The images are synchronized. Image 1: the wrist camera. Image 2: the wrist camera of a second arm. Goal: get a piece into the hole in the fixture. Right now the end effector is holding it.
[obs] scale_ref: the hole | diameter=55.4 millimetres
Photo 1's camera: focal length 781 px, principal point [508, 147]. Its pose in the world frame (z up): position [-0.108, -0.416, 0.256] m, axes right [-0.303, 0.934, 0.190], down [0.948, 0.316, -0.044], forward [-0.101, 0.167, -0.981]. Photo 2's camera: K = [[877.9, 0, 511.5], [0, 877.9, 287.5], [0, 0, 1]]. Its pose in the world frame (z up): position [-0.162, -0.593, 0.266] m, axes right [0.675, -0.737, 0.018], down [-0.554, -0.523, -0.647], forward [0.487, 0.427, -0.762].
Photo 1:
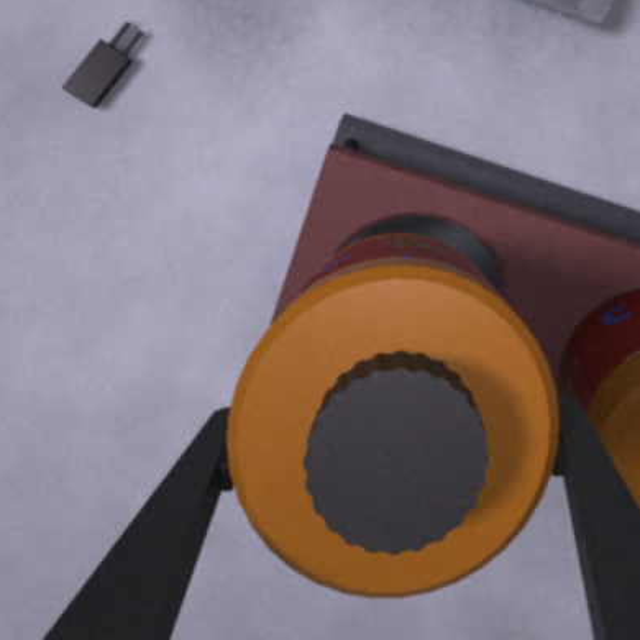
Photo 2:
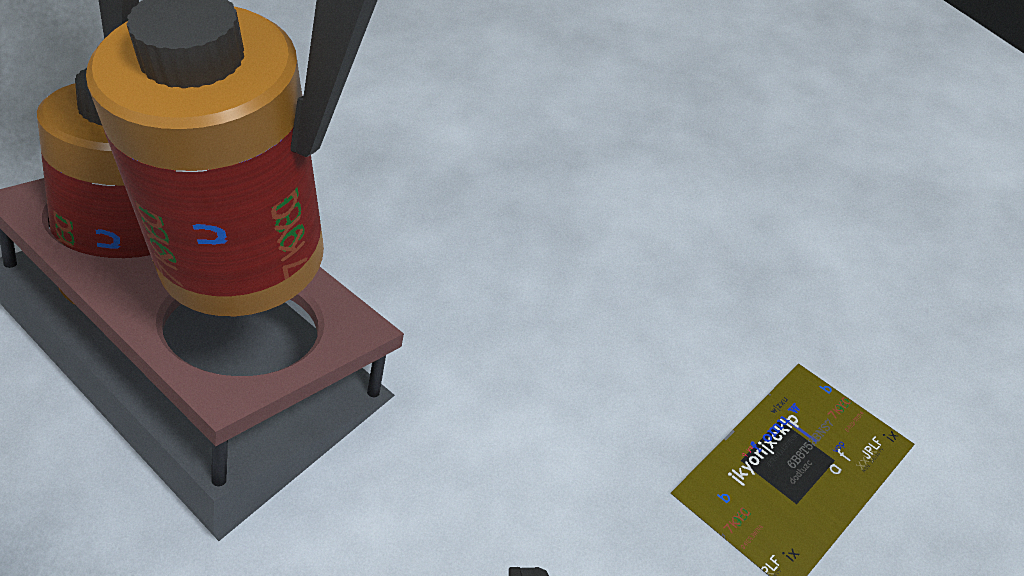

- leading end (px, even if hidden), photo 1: [398, 335]
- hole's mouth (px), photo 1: [415, 302]
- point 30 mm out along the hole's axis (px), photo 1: [413, 349]
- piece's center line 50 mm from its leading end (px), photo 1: [398, 384]
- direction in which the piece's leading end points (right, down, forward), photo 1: [-0.14, 0.04, 0.99]
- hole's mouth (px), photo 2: [242, 319]
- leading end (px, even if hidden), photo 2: [242, 256]
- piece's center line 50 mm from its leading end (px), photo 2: [214, 143]
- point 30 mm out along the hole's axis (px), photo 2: [245, 254]
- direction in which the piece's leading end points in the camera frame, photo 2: [-0.07, 0.63, 0.77]
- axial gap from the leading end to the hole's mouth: 35 mm
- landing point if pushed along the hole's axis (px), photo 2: [239, 334]
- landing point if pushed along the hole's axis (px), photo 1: [403, 282]
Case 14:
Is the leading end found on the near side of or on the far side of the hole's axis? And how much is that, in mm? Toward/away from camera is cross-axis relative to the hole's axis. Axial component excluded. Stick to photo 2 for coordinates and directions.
near side, 8 mm
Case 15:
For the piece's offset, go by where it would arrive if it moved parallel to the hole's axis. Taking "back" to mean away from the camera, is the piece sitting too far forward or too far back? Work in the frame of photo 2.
too far forward
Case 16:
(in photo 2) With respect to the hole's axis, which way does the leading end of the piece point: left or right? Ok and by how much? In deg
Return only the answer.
right, 10.6°
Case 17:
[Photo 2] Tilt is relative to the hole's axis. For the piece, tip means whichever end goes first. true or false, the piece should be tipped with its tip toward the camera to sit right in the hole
true
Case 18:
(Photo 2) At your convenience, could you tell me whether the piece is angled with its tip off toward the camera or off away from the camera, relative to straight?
Away
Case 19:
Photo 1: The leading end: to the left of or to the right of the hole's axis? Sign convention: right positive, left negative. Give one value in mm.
-4
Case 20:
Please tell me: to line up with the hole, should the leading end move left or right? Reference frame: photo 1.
right
